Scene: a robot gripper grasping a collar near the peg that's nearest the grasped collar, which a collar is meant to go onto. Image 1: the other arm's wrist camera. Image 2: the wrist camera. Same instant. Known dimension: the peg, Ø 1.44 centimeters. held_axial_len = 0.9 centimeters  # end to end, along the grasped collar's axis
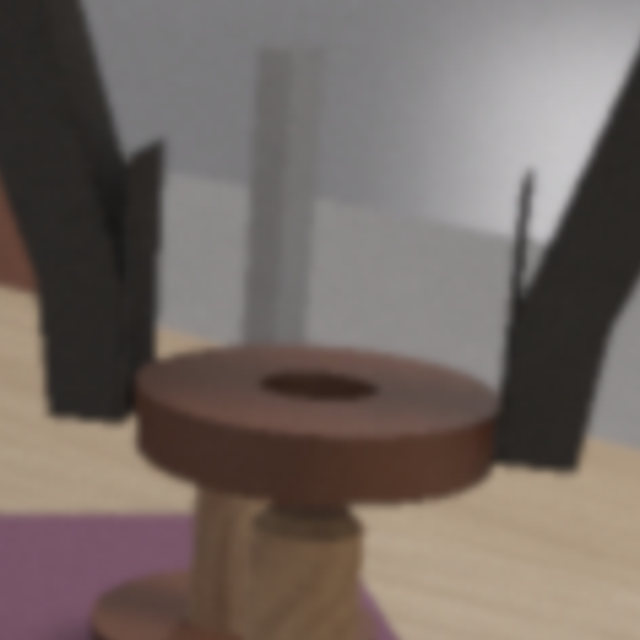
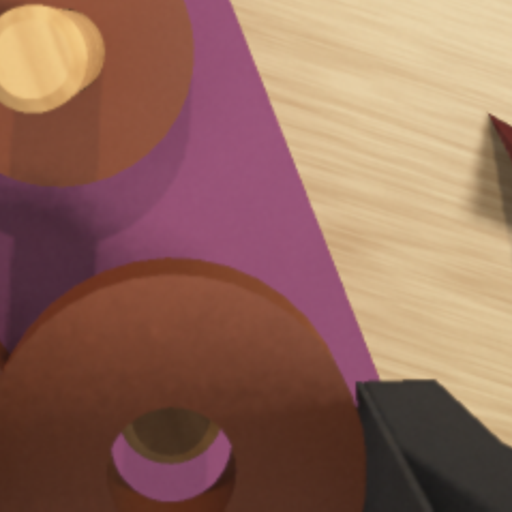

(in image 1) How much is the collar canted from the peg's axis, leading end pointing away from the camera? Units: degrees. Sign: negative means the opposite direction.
0.0
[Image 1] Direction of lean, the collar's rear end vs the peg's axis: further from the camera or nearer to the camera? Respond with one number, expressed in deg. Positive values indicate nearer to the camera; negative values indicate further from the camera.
0.0
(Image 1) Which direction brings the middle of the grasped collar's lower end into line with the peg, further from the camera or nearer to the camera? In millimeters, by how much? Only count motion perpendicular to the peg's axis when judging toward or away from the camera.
0.1 mm further
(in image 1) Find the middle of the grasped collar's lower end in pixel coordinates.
(313, 452)
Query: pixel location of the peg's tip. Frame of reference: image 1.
(309, 508)
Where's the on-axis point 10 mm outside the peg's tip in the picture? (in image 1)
(315, 432)
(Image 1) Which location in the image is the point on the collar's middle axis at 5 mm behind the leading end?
(316, 414)
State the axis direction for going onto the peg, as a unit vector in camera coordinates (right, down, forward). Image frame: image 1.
[-0.05, 0.94, 0.34]
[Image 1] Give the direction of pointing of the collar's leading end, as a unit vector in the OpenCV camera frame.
[-0.05, 0.94, 0.34]
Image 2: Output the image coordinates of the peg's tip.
(170, 415)
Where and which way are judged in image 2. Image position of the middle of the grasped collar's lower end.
(171, 440)
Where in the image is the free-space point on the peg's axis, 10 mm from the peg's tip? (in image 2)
(171, 449)
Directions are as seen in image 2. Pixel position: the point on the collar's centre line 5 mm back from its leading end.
(171, 458)
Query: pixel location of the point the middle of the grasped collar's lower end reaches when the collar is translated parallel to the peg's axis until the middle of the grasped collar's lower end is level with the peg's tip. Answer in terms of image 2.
(171, 416)
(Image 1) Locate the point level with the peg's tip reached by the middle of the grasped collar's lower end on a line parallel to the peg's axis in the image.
(309, 508)
